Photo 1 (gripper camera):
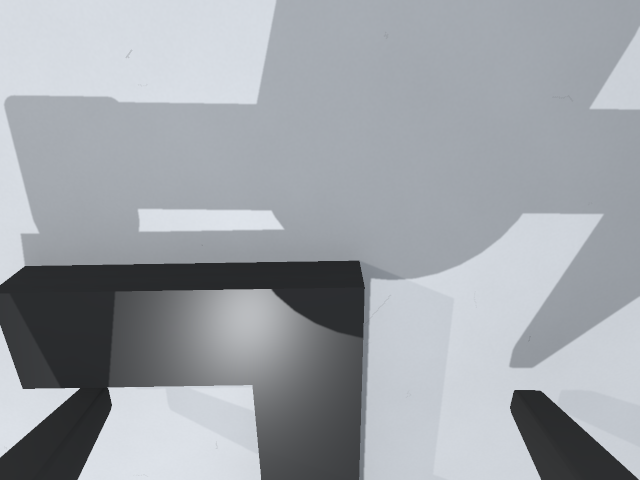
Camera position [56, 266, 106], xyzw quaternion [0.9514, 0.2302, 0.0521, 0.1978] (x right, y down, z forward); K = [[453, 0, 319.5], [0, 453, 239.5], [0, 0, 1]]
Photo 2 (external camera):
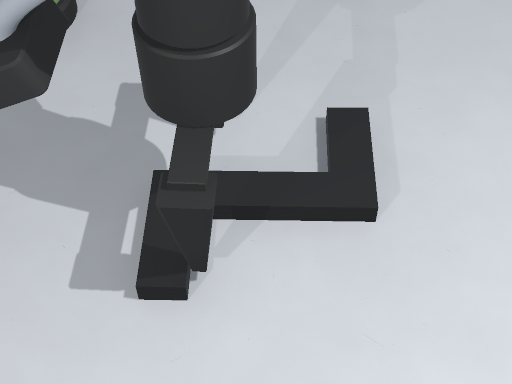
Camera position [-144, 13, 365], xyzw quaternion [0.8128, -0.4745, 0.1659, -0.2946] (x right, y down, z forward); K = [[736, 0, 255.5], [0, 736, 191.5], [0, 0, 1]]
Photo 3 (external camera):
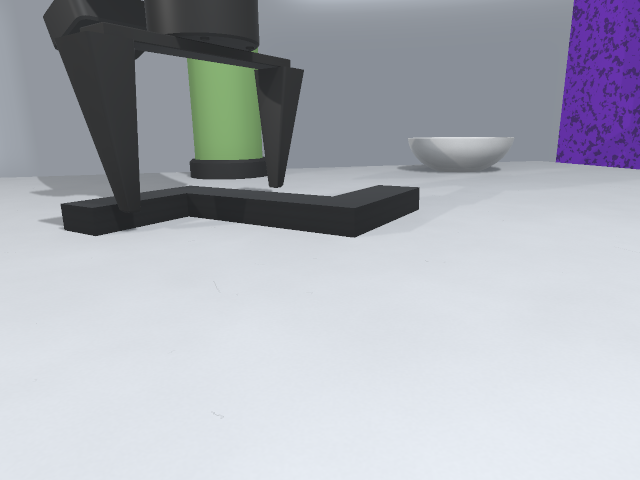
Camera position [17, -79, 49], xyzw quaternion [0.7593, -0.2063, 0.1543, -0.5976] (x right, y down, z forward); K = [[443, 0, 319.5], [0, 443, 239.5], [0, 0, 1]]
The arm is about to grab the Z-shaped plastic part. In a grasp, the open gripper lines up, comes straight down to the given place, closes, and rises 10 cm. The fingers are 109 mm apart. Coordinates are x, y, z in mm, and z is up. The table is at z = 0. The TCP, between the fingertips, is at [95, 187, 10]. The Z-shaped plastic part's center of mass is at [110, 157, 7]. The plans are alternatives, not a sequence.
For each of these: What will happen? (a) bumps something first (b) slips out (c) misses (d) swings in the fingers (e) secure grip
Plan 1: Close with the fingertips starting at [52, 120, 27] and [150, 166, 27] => c
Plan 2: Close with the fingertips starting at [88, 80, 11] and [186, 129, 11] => a
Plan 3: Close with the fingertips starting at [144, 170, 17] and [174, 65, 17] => c
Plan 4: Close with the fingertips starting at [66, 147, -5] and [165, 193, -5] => a
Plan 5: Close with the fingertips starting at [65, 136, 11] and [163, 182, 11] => e
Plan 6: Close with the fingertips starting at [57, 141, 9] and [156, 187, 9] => e
